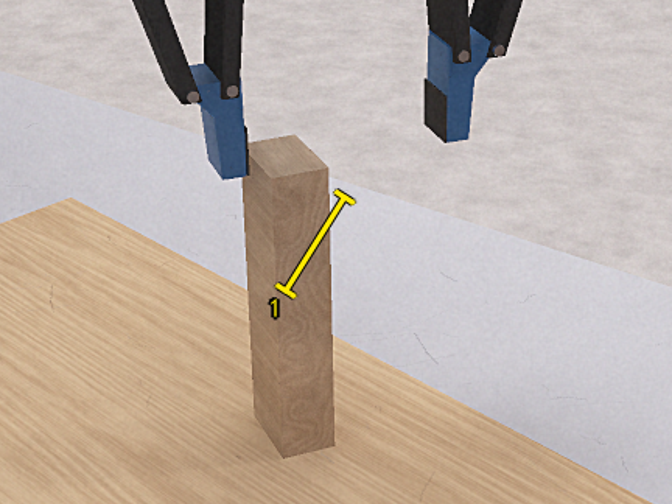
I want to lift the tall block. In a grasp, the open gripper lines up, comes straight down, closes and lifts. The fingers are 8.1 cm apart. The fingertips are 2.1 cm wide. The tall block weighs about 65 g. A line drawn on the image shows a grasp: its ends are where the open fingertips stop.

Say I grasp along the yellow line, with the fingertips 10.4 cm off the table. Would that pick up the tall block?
No
